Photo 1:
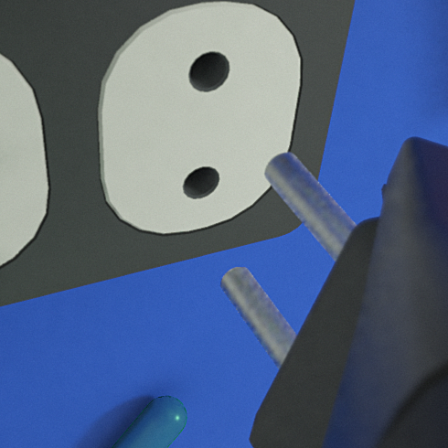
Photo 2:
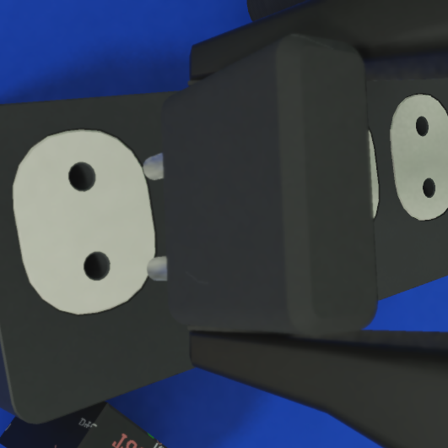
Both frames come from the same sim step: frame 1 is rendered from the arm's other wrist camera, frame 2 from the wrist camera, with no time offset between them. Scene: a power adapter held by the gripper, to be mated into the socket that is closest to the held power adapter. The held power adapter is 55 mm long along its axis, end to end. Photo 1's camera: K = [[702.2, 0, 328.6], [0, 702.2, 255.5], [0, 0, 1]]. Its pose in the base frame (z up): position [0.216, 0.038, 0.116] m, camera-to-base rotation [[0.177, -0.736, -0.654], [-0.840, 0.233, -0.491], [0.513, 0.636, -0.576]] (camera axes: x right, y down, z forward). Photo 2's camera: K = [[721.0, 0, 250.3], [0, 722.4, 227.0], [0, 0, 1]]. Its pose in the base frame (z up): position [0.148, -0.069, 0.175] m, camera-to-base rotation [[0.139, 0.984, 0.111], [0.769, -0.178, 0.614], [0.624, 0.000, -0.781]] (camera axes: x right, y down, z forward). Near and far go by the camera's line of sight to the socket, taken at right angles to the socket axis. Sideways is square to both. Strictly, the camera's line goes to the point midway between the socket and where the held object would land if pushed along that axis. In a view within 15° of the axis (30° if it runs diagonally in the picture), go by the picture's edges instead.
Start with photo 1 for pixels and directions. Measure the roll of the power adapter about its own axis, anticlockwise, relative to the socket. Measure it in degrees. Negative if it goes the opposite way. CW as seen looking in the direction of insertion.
-10
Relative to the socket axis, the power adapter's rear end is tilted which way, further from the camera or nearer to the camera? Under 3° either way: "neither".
Further
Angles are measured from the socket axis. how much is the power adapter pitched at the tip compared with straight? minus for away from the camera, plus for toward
+7°
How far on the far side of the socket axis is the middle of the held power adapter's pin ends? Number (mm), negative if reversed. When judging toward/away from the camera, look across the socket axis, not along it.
-1.6
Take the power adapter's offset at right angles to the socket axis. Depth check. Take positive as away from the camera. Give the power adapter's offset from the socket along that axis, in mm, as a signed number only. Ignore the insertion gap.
-1.6
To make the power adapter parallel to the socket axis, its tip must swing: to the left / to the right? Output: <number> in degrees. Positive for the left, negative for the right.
-1
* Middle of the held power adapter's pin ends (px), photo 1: (253, 223)
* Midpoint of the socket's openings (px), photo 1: (205, 130)
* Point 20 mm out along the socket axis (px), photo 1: (268, 212)
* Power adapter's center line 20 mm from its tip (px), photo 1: (344, 339)
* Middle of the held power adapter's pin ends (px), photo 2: (154, 218)
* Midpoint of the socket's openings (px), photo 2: (89, 221)
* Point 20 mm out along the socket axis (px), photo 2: (137, 221)
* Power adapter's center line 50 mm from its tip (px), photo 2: (316, 185)
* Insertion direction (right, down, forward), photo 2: [-0.62, 0.00, 0.78]
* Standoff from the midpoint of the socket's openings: 21.4 mm
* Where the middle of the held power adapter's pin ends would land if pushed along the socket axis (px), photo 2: (102, 219)
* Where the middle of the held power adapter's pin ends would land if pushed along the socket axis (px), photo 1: (186, 133)
